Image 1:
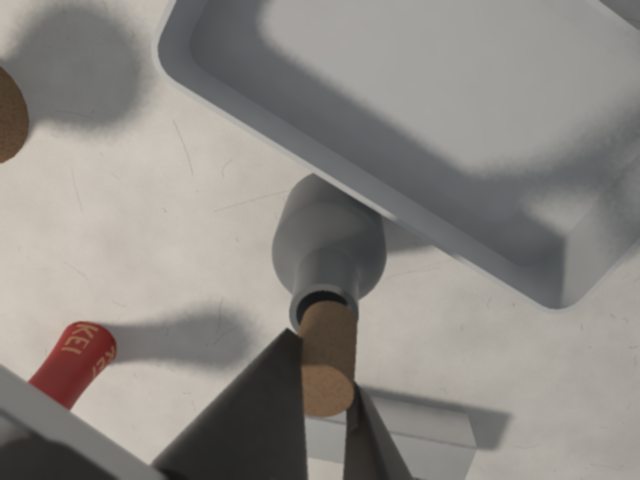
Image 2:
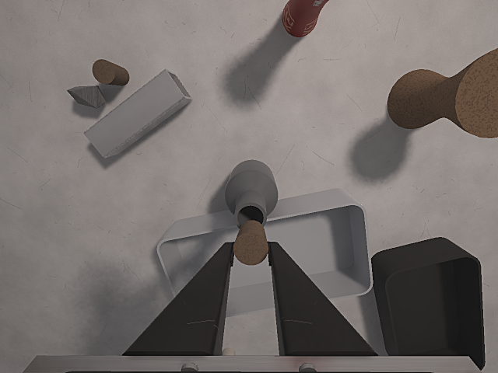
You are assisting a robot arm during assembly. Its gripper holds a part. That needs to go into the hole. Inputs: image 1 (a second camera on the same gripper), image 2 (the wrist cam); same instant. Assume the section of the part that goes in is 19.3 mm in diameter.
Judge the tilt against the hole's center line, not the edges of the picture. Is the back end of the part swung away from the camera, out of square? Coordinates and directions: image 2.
No
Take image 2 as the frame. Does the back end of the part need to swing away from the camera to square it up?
Yes
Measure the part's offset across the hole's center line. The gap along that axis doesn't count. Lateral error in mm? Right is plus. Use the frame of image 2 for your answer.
1.6 mm
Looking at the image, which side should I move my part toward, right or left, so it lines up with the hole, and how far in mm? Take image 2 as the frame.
Left, 1.6 mm
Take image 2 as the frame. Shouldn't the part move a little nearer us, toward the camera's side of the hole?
Yes
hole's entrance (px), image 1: (323, 315)
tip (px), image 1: (330, 323)
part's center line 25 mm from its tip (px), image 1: (318, 379)
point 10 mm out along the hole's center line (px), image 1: (322, 330)
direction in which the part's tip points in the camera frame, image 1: [0.14, -0.50, 0.86]
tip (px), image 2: (252, 232)
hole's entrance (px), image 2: (250, 217)
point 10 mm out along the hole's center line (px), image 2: (250, 223)
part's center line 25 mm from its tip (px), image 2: (251, 246)
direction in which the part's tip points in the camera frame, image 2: [0.04, -0.14, 0.99]
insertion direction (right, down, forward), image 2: [0.02, -0.29, 0.96]
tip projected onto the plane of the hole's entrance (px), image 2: (252, 224)
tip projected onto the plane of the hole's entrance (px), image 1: (331, 303)
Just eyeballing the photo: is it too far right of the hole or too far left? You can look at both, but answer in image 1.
It's too far right.
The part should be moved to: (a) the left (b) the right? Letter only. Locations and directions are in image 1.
a
